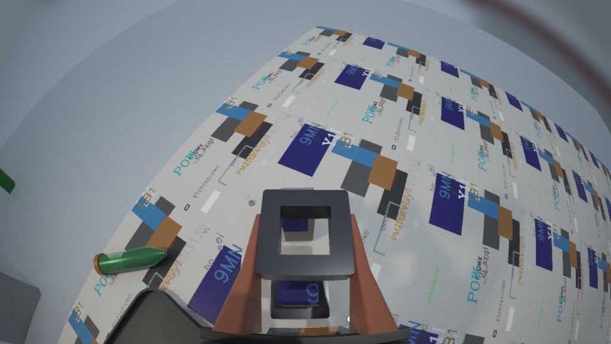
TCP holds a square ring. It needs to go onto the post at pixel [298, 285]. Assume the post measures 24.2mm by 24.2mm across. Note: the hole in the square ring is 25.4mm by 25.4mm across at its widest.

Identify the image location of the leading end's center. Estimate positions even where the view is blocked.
(305, 240)
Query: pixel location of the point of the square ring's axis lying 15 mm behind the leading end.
(305, 229)
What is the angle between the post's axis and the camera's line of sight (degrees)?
7°
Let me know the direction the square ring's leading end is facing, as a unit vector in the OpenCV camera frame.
[-0.02, 0.59, 0.80]
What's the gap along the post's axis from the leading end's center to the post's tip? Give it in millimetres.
Hard to tell when looking along the axis: about 18 to 34 mm. A side view would help.
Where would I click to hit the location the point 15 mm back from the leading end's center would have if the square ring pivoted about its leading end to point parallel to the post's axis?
(305, 230)
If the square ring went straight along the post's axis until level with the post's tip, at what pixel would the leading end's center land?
(305, 252)
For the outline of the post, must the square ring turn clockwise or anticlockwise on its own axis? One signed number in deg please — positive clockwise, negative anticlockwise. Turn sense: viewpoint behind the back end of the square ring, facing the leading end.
-1
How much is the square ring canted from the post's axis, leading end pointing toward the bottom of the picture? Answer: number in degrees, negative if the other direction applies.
2
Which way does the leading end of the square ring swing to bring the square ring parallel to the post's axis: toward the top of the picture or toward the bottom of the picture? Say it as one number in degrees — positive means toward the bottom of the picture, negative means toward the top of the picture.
-2
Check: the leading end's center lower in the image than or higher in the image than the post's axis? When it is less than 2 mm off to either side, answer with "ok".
higher
